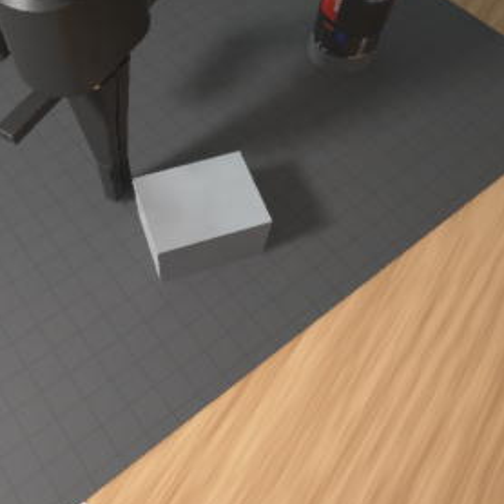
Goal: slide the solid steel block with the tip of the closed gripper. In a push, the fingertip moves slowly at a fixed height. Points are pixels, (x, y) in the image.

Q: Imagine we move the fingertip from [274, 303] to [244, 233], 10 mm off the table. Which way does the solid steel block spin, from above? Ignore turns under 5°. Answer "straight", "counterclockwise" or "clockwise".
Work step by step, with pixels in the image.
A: In the image, it goes mostly up.
The center of mass is at [200, 217]. Projected to the push's height, it's at [199, 226].
The push's line passes right of the center of mass.
Pushing up, right of the center of mass, turns it counterclockwise.
Answer: counterclockwise
